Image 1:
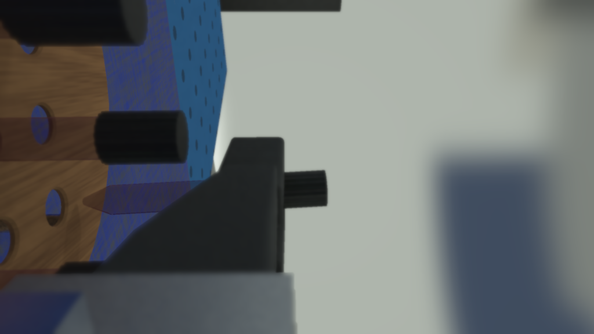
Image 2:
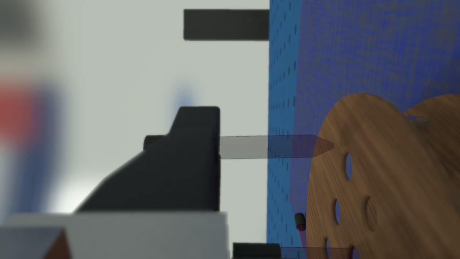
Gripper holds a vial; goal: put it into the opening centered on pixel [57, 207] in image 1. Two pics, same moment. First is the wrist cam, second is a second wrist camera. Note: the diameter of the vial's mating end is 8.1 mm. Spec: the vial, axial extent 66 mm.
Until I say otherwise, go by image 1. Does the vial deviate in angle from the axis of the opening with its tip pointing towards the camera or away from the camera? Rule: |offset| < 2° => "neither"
neither
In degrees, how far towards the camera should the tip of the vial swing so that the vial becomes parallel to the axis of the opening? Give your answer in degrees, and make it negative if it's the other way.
1
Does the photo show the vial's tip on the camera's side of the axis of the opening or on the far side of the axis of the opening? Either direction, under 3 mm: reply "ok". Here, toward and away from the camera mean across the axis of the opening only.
Far side
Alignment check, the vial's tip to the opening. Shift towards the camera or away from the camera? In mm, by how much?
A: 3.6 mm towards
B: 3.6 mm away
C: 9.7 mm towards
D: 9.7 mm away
C
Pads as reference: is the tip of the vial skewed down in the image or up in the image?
Down
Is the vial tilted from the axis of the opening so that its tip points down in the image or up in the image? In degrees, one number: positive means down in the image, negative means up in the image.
2
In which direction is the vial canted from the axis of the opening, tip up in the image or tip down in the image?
Down
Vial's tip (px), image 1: (84, 201)
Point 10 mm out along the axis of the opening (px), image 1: (98, 206)
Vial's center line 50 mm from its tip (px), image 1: (268, 191)
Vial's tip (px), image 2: (333, 145)
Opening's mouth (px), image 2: (346, 166)
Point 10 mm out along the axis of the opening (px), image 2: (315, 166)
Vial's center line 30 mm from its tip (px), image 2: (247, 147)
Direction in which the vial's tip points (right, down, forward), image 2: [1.00, -0.02, -0.04]
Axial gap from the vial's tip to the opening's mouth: 1.9 mm
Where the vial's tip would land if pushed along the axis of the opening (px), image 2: (338, 145)
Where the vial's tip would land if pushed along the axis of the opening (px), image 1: (77, 201)
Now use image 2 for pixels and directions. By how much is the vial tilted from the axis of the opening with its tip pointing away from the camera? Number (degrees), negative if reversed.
-1
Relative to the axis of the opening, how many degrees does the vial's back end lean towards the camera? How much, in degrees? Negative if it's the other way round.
-1
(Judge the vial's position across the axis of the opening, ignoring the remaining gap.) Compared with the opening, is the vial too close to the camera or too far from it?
Too far
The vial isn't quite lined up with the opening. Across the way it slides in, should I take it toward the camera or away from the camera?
toward
